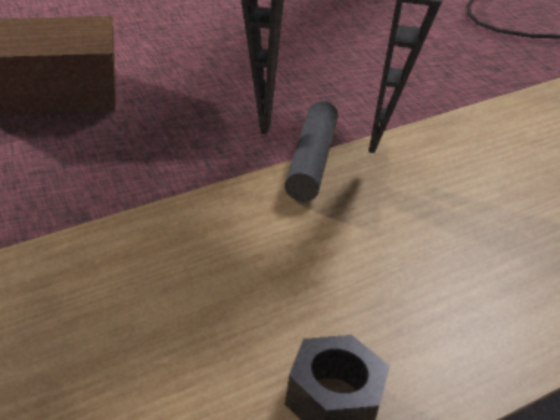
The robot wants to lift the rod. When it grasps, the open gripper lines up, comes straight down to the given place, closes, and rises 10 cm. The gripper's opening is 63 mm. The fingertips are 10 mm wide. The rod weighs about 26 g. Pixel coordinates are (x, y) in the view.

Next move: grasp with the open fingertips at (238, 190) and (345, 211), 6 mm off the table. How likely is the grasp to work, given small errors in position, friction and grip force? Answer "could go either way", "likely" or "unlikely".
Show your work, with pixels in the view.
Way in: clear.
Between the pads: nothing. They close 4 mm to the side of it.
Answer: unlikely
